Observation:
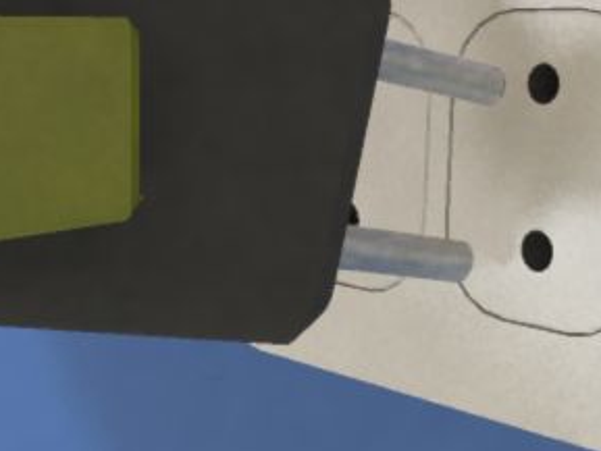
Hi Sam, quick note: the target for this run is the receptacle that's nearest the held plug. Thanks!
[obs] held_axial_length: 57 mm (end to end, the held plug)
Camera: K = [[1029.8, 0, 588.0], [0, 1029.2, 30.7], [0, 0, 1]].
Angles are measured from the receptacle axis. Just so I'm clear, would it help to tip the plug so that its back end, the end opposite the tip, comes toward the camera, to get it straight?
Yes
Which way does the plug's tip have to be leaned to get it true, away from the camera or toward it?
Away
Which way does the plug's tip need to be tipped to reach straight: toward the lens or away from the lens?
Away from the lens, by 16°.
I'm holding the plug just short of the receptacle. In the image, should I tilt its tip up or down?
Up
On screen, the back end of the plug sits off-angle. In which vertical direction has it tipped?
Up
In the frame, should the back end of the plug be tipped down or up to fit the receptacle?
down
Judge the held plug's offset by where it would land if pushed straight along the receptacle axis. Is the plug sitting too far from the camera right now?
Yes
